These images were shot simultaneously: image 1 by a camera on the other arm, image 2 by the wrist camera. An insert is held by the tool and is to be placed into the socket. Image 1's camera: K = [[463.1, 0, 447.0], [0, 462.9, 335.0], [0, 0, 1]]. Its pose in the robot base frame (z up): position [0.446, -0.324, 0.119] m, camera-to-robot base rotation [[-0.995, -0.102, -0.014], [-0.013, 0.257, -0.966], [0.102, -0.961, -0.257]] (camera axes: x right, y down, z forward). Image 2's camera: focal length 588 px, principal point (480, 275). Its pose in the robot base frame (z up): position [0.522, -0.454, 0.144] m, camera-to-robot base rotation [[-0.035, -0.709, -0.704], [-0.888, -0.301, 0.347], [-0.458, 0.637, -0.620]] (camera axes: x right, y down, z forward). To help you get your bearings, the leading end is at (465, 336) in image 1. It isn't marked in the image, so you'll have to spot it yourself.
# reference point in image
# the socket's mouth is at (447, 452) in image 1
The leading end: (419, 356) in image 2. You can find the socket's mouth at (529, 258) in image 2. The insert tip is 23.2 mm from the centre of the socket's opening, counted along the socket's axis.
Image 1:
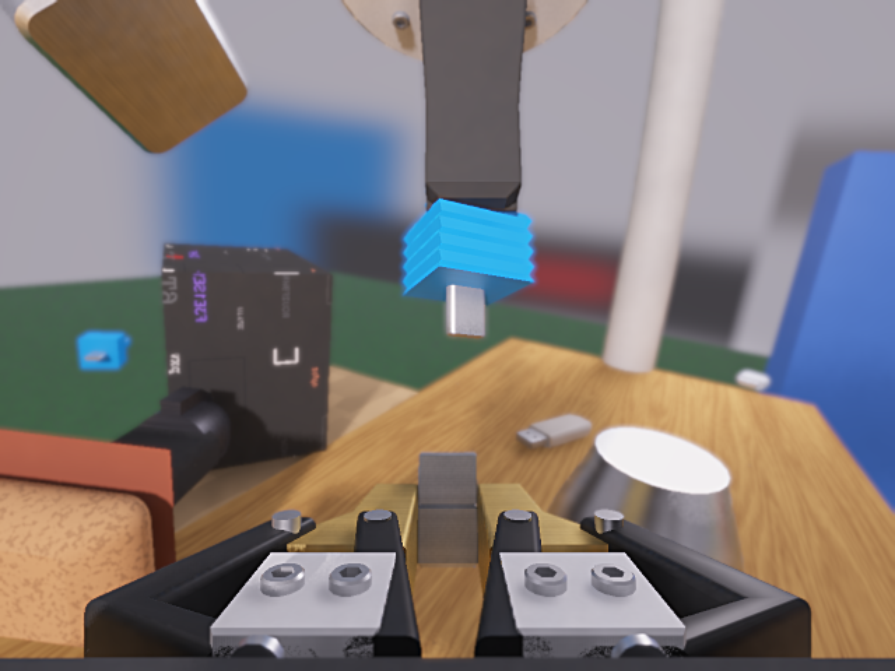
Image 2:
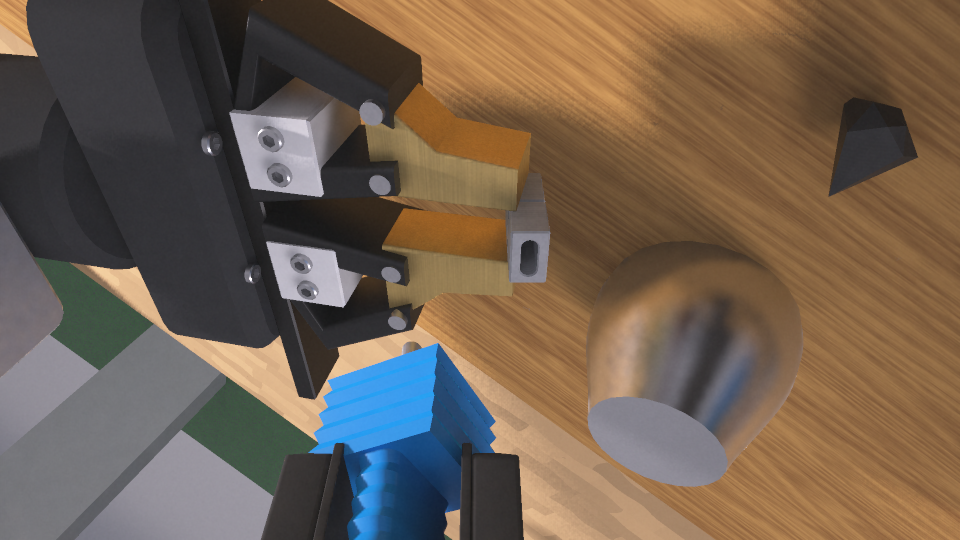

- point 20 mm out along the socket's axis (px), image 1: (447, 366)
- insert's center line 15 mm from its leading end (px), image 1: (465, 265)
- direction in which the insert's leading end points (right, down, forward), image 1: [0.00, 0.98, -0.22]
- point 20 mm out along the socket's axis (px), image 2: (536, 328)
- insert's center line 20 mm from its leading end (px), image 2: (408, 456)
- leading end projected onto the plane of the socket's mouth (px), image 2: (428, 272)
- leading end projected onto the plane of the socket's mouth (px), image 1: (466, 455)
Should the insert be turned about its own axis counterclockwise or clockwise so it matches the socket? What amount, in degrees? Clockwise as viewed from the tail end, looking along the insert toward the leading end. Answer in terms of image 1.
25.1° clockwise
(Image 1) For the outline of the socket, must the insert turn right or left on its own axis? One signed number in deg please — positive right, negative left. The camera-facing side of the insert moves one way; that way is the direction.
-25.1
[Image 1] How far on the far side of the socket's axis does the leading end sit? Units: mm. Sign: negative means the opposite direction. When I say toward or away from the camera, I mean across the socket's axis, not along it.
-20.3
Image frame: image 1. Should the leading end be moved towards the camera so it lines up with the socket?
no
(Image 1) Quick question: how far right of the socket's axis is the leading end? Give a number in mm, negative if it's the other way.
+4.0
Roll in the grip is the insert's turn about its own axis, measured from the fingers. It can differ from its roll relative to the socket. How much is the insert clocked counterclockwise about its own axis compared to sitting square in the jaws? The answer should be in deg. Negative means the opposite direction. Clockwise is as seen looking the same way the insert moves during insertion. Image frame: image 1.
+25.1
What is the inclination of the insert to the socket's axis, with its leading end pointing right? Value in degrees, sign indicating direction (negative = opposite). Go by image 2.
0.0
